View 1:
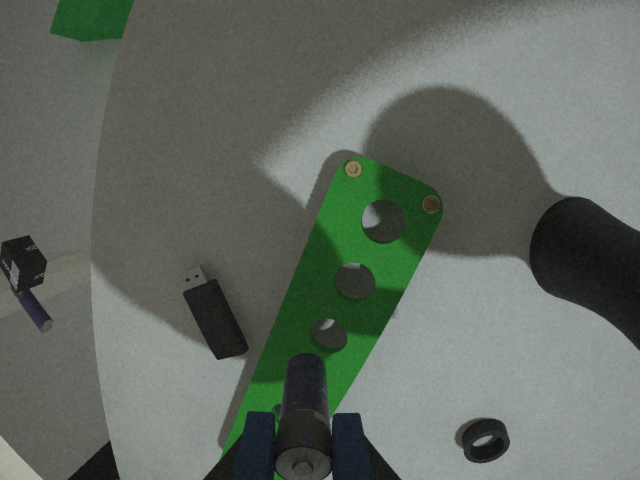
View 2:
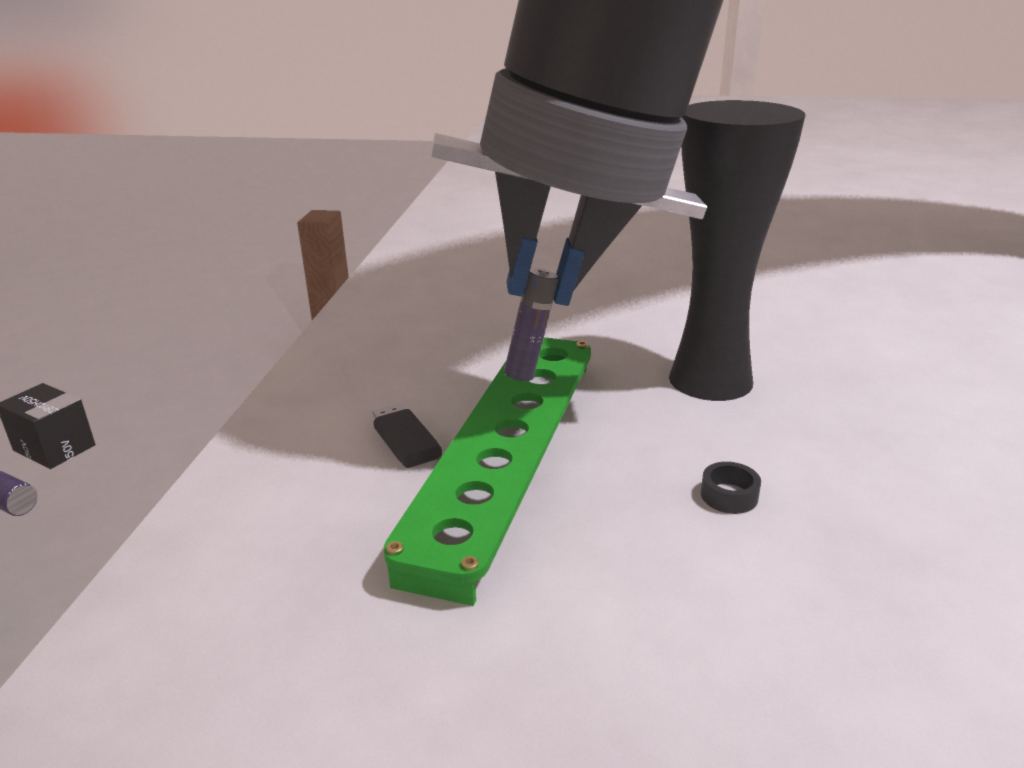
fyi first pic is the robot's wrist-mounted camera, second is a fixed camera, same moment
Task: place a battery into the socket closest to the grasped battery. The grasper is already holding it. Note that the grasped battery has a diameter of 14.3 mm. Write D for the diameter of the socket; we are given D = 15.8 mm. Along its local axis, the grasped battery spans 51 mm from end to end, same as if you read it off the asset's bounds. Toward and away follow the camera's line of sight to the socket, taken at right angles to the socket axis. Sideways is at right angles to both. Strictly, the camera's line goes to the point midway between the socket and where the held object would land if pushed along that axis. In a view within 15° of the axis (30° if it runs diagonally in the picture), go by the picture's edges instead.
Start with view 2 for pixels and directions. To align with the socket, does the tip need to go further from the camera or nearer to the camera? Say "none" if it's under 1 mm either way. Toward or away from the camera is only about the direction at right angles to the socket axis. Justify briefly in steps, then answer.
View 2: tip at [518, 375], socket at [526, 400]
View 1: tip at [306, 369], socket at [328, 336]
Let g be the gap along the axis, d the offset away from view 2's camera, and s the offset to the right in view 2
s ≈ -3.8 mm
In view 2 it looks 12.0 mm out along the axis: 0.86 g + 0.51 d = 12.0
In view 1 it looks 14.4 mm out along the axis: 0.5 g - 0.84 d - 0.22 s = 14.4
Solving: g = 17.4 mm, d = -5.8 mm
Final answer: further
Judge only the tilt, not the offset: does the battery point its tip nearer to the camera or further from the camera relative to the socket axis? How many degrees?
6 deg nearer
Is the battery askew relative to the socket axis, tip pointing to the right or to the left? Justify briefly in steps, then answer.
Tip at [518, 375]
50 mm back along its center line: [543, 272]
If it were straight, that would be at [517, 274]
The difference has a component of 26.5 px to the right
At about 2.28 px/mm, that's 26.5 / 2.28 = 11.6 mm
Its tail end leans asin(11.6 / 50) = 13° that way, so its tip points to the left
Final answer: left
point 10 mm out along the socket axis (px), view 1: [322, 348]
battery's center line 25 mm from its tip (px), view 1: [304, 408]
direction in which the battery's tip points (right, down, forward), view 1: [-0.02, -0.12, 0.99]
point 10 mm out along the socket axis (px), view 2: [526, 382]
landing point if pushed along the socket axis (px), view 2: [519, 407]
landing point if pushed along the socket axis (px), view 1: [317, 346]
